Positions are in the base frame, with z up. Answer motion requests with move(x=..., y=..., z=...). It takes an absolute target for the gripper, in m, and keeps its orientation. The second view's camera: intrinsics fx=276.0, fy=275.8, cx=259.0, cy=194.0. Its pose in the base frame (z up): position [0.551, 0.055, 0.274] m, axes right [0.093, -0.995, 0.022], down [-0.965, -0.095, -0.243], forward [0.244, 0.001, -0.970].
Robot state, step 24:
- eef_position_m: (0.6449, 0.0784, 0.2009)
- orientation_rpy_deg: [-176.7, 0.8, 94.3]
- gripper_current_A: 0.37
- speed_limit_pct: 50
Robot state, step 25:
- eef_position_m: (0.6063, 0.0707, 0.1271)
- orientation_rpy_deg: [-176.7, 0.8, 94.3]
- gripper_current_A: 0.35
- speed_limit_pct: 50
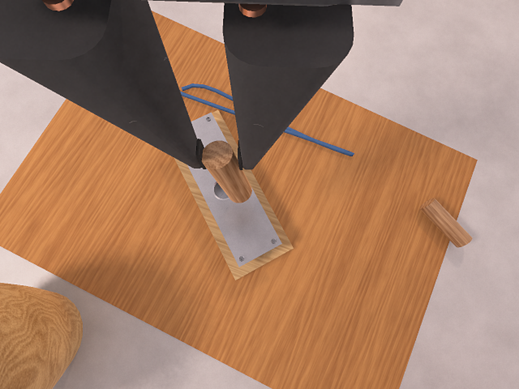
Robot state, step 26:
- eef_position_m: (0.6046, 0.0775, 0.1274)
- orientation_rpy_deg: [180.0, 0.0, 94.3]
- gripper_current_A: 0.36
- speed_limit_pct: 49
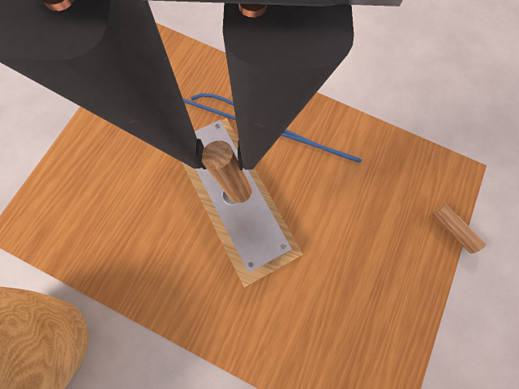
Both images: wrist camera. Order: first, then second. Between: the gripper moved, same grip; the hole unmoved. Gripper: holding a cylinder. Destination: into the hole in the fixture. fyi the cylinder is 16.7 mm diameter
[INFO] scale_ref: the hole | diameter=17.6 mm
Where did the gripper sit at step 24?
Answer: (0.6449, 0.0784, 0.2009)
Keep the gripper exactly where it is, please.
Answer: move(x=0.6046, y=0.0775, z=0.1274)
